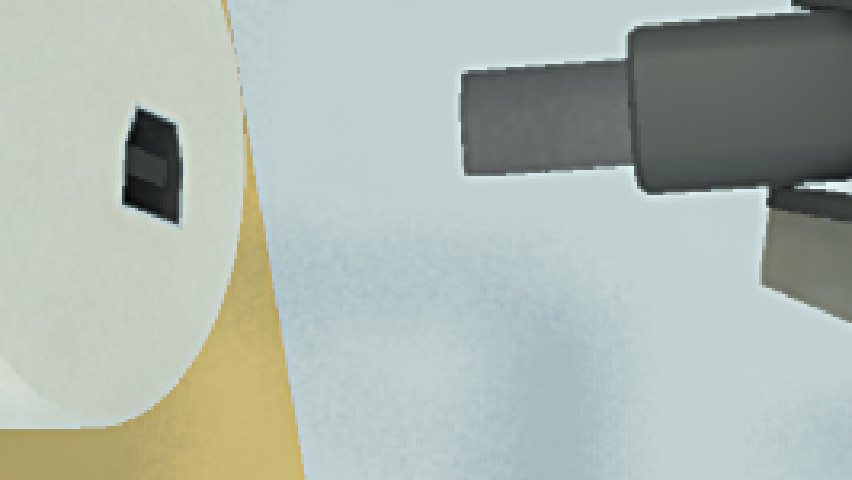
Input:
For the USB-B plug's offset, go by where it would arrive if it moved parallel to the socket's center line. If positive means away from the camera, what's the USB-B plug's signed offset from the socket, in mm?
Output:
-5.0 mm

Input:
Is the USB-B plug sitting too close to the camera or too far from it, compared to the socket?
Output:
Too close

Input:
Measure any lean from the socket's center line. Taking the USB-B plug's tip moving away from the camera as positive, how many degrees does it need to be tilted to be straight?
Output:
9°

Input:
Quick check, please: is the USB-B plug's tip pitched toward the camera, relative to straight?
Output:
Yes

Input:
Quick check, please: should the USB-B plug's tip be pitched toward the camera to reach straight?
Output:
No

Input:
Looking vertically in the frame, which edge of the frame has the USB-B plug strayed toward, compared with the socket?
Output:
The top edge

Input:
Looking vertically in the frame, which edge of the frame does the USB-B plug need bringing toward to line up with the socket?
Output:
The bottom edge
